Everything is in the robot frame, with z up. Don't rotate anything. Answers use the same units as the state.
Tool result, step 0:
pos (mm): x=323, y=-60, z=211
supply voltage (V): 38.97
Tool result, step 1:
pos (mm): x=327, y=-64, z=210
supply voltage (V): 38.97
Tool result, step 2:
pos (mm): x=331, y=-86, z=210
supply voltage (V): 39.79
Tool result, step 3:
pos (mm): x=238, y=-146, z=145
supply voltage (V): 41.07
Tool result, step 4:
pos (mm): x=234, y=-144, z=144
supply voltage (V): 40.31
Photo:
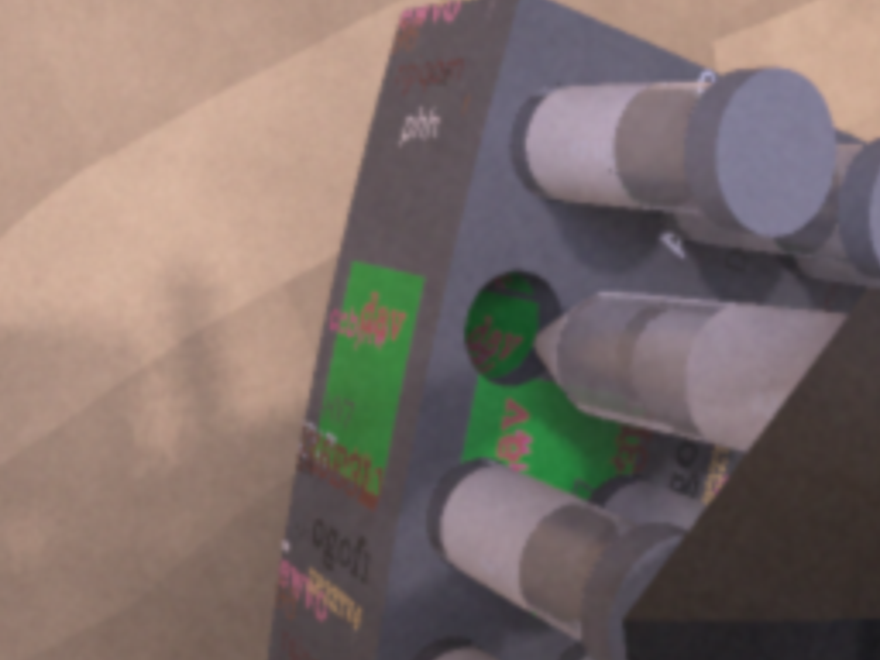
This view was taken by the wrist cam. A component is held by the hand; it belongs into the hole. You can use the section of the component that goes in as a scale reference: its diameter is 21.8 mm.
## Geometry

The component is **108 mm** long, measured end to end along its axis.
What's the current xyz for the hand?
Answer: x=234, y=-144, z=144
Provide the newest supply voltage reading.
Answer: 40.31 V
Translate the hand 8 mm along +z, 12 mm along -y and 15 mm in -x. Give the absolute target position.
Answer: x=219, y=-156, z=152
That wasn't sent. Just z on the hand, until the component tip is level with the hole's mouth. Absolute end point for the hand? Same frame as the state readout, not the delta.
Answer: x=234, y=-144, z=136
